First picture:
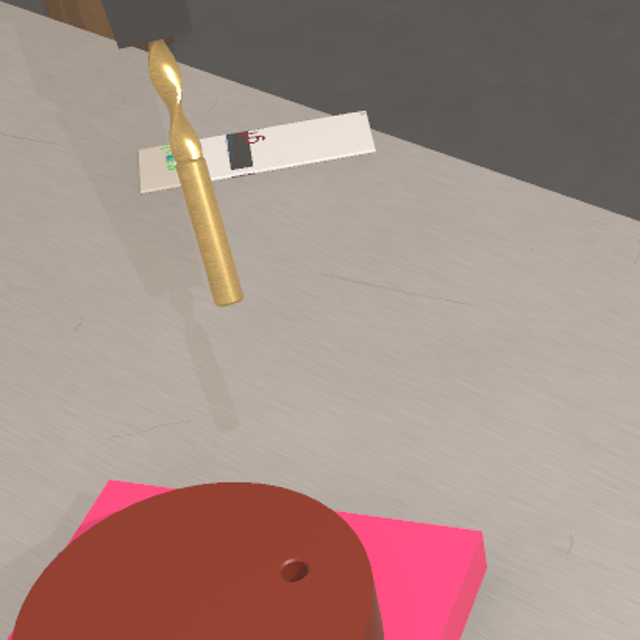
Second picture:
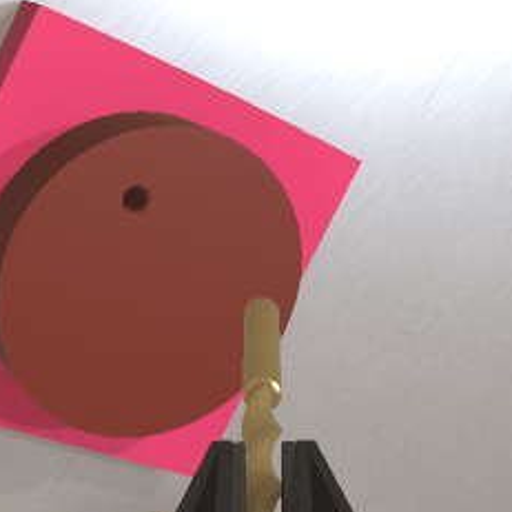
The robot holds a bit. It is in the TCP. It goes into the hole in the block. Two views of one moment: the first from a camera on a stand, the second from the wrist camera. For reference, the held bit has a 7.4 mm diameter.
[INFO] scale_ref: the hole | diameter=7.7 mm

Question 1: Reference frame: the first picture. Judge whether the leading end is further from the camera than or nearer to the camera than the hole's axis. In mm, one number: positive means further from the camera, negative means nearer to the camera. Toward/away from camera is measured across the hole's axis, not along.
8.7
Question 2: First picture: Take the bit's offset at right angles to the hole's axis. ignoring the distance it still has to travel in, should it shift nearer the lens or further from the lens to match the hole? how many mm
nearer the lens, 8.7 mm
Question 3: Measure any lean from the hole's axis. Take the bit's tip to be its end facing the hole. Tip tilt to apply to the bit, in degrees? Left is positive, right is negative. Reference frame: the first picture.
+2°
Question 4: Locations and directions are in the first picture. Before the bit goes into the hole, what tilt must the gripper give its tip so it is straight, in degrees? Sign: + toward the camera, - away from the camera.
-28°
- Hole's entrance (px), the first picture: (294, 570)
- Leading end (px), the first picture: (230, 303)
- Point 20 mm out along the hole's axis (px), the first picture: (282, 521)
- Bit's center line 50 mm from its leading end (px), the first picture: (175, 110)
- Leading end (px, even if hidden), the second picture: (261, 311)
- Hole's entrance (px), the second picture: (135, 200)
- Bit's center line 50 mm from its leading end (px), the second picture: (262, 431)
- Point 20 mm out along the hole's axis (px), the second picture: (164, 218)
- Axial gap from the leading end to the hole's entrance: 91.1 mm
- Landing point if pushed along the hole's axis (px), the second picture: (107, 204)
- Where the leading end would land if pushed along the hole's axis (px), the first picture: (290, 548)
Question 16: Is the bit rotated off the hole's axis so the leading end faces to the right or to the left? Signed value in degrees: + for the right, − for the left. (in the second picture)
28
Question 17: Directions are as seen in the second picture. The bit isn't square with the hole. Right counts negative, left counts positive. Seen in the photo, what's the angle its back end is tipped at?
28°
